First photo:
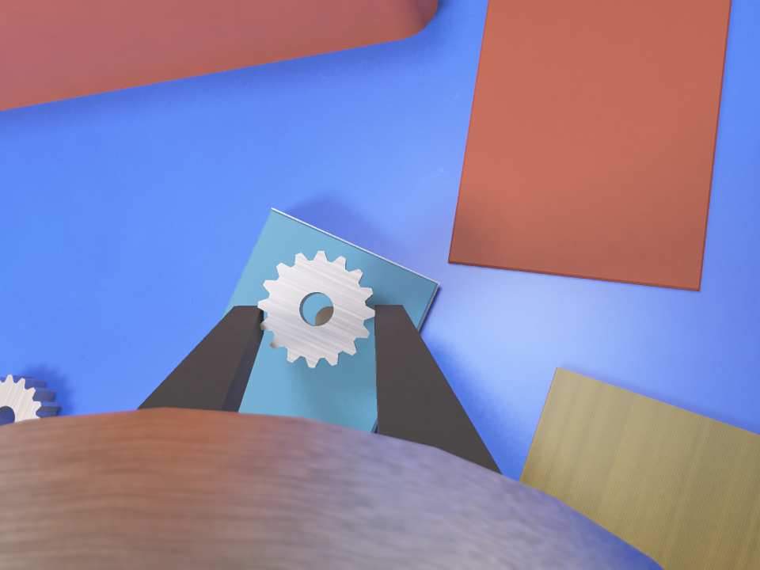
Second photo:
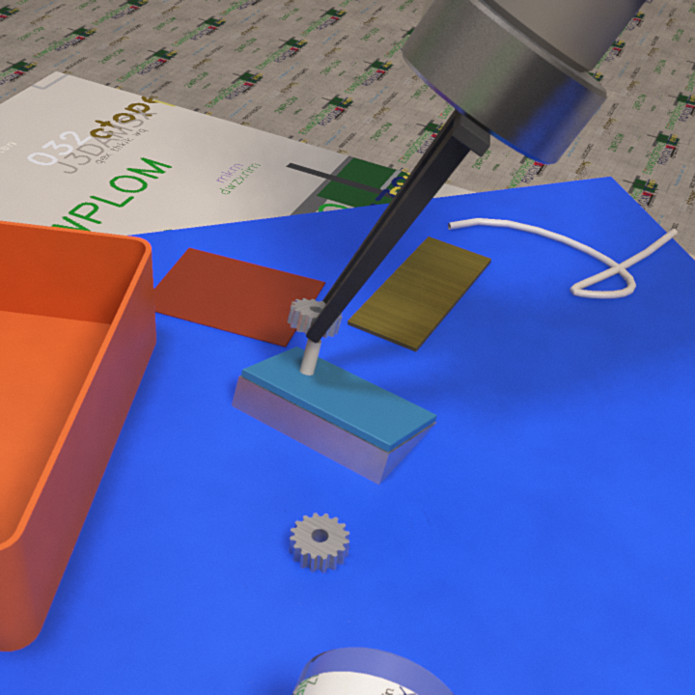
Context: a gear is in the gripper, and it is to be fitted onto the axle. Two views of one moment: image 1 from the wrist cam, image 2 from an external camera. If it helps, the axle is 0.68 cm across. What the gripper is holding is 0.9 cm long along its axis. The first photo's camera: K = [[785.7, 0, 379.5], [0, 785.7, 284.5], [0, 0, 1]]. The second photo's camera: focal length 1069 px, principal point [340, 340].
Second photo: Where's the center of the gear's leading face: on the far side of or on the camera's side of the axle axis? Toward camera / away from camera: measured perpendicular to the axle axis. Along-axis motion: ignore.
Camera's side
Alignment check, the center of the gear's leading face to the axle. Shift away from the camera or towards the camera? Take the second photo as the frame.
Away
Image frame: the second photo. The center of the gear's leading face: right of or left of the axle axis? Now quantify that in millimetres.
3 mm left
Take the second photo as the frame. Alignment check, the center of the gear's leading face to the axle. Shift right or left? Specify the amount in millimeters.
3 mm right
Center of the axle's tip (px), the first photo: [329, 321]
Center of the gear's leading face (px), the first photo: [318, 309]
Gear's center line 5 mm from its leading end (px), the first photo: [317, 309]
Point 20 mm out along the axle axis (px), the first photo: [325, 320]
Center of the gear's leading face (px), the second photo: [312, 326]
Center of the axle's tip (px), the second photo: [314, 340]
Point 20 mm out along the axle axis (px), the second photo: [324, 301]
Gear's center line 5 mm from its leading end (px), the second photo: [315, 316]
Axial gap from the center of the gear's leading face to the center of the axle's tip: 7 mm
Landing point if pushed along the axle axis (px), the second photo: [309, 340]
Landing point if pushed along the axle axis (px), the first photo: [320, 310]
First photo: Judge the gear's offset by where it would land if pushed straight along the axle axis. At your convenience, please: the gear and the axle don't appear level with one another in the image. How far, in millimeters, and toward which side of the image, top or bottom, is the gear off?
Toward the top, 2 mm
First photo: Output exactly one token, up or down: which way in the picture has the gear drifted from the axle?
up
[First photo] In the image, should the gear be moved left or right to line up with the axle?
Right
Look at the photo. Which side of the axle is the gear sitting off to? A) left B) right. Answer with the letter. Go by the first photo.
A
